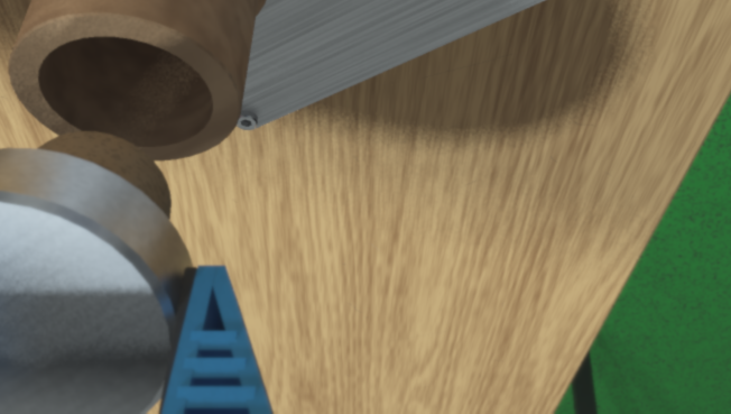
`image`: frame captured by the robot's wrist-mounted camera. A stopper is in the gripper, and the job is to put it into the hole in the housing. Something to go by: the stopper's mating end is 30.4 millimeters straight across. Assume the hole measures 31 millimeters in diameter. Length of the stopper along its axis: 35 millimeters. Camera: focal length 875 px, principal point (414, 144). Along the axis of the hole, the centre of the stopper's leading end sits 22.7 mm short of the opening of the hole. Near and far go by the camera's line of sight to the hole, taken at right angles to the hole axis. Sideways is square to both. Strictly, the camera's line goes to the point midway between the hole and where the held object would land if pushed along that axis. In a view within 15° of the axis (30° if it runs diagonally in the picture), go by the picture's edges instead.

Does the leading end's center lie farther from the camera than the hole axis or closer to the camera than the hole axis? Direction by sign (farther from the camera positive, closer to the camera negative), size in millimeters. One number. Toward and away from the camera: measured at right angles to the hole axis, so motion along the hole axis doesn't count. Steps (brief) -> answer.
Leading end at (98, 195), hole at (127, 95)
Gap along the axis ≈ 22.7 mm
Pushed straight in, it lands at (125, 92)
Its miss has a component of 3.1 px closer to the camera
Scale that way ≈ 3.39 px/mm
Offset = 3.1 / 3.39 = 0.9 mm
Answer: -0.9
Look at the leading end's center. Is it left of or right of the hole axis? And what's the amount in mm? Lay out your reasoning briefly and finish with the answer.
Leading end at (98, 195), hole at (127, 95)
Gap along the axis ≈ 22.7 mm
Pushed straight in, it lands at (125, 92)
Its miss has a component of 2.5 px left
Scale that way ≈ 5.77 px/mm
Offset = 2.5 / 5.77 = 0.4 mm
Answer: left, 0.4 mm
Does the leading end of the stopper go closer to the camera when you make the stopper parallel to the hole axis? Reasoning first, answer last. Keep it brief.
If it were straight, the stopper would be seen about 58° from end-on
It's seen about 36° from end-on
Its rear end leans 58 - 36 = 22° closer to the camera, so its leading end points farther from the camera
Answer: yes
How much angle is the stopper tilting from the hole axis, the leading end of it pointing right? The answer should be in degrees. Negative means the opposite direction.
9
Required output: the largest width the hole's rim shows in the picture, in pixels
178 px
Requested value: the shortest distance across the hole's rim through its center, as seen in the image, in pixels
104 px
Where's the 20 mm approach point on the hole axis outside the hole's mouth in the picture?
(103, 185)
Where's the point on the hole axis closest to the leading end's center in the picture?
(100, 199)
